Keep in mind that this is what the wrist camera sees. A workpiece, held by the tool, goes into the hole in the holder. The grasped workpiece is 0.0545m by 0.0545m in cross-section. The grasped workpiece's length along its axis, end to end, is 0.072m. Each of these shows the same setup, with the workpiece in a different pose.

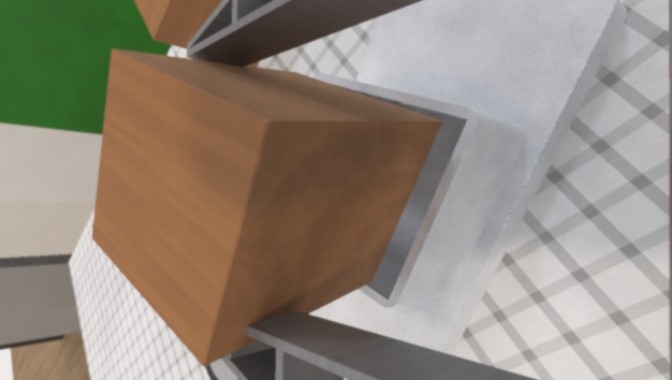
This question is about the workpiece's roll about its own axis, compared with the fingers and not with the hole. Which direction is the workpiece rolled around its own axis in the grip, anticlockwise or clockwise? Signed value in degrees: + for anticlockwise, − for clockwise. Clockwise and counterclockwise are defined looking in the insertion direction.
-26.1
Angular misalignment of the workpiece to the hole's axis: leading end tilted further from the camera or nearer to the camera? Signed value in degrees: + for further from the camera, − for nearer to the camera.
6.3
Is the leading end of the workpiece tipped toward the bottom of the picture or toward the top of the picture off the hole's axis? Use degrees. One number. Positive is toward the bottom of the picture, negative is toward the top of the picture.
-7.6
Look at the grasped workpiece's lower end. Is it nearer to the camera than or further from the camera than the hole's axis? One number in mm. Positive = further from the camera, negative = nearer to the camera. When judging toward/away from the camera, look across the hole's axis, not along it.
2.0
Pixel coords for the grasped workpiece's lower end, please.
[332, 172]

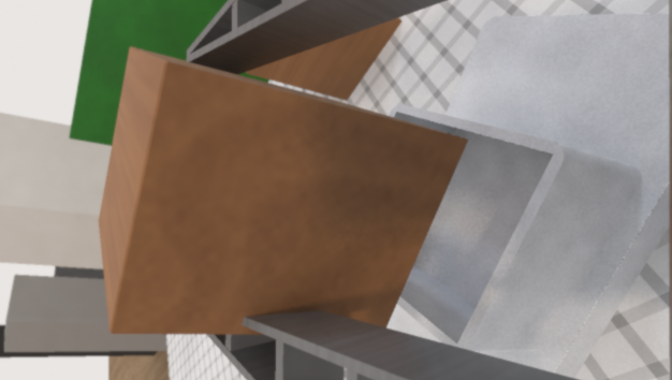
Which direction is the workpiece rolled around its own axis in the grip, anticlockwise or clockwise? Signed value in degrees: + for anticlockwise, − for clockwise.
-21.8
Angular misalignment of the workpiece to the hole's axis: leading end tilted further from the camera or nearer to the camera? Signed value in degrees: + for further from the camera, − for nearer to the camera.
-0.4
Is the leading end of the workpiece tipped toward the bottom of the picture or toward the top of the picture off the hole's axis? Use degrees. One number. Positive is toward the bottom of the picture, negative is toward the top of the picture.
-0.1
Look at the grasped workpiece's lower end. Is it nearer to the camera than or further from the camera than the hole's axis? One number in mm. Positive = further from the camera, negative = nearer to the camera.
-1.9
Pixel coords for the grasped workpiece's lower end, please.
[358, 203]

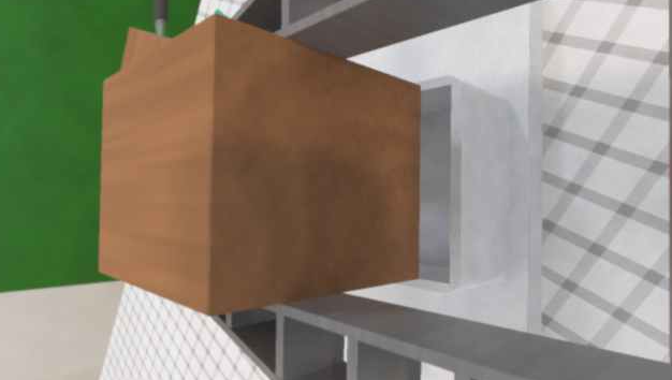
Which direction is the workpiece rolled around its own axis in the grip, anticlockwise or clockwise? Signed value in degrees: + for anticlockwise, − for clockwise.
0.0
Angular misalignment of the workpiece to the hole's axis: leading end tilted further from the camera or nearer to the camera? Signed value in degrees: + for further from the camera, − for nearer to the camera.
0.0
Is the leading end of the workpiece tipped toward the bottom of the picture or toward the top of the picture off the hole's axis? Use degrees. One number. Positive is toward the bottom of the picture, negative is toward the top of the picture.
0.0
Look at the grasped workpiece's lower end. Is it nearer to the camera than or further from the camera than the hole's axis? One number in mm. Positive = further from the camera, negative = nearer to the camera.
0.0
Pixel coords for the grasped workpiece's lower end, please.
[340, 184]

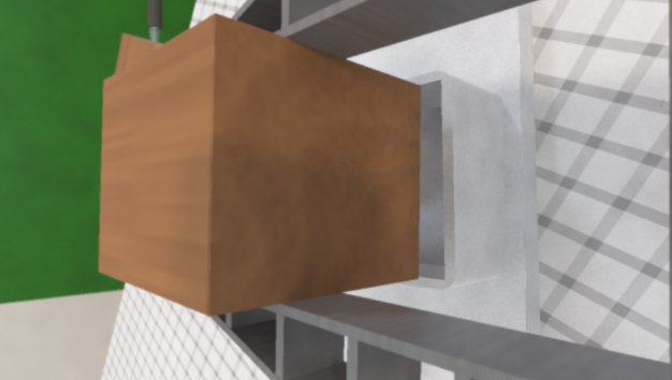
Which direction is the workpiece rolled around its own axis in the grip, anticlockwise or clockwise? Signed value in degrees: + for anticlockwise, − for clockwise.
0.0
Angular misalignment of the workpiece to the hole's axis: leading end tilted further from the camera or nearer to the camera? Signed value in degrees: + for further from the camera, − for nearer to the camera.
0.0
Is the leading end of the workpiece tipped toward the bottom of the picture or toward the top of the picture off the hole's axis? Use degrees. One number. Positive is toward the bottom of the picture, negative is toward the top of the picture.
0.0
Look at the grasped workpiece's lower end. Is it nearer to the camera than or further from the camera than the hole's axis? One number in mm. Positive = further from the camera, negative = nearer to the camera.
-0.8
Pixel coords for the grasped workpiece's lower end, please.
[340, 184]

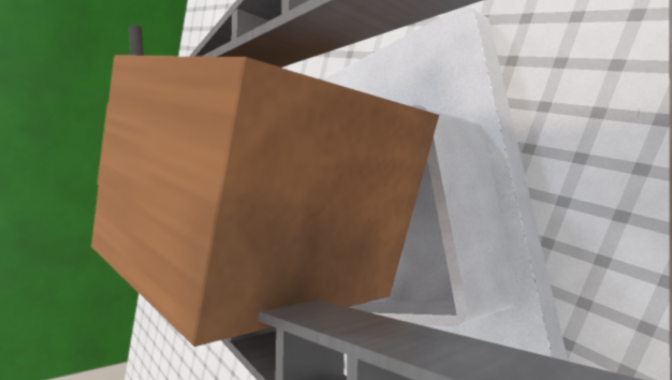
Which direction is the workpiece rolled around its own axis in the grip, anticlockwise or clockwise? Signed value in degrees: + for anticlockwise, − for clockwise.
-15.2
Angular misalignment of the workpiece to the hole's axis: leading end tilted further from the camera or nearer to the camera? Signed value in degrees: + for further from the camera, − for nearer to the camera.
2.1
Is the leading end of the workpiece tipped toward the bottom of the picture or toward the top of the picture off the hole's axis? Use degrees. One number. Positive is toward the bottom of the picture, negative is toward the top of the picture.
-0.7
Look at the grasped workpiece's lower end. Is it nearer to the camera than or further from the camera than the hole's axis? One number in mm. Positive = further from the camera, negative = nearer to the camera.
1.4
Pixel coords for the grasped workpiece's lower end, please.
[337, 186]

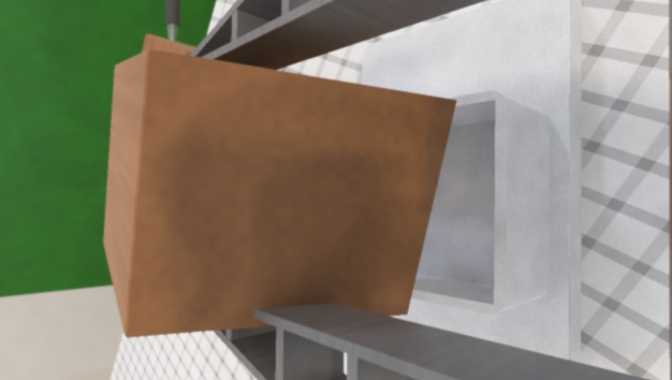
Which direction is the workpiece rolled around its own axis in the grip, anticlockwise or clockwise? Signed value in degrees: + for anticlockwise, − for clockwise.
-14.2
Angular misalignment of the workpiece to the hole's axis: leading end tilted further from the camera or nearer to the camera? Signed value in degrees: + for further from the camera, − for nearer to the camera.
-15.6
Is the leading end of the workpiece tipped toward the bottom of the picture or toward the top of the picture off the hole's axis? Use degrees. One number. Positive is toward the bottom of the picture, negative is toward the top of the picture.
0.1
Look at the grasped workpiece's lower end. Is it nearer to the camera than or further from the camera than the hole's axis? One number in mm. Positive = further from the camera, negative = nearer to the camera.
-2.1
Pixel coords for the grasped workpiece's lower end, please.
[360, 188]

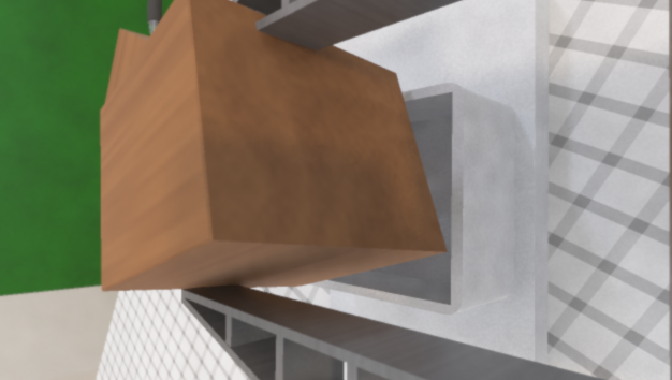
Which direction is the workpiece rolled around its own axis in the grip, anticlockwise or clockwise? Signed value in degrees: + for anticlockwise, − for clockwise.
19.0
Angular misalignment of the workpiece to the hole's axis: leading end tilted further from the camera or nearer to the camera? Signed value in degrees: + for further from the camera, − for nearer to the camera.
-3.2
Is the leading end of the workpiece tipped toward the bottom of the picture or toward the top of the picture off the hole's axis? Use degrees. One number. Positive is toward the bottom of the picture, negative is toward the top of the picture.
4.2
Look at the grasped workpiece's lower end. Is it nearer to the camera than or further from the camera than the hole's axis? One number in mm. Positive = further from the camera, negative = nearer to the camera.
1.8
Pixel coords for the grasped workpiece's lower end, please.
[344, 189]

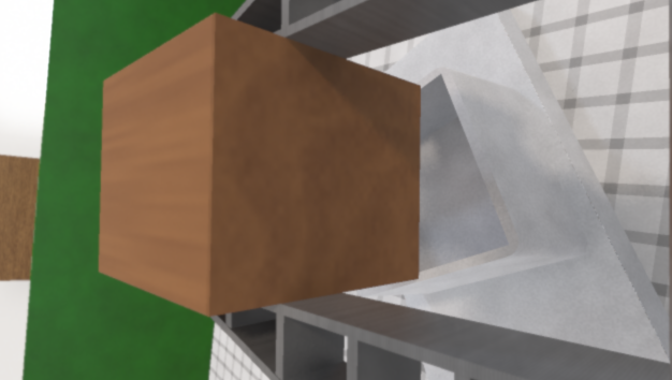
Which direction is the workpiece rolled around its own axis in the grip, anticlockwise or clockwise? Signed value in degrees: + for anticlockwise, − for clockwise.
0.0
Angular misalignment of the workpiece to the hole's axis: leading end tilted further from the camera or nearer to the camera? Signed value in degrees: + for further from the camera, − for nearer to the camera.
10.6
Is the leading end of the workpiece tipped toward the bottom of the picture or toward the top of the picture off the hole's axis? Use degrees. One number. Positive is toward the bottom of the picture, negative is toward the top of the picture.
-1.4
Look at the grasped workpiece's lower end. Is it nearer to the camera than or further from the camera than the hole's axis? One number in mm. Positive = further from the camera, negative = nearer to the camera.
0.2
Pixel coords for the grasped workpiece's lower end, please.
[340, 184]
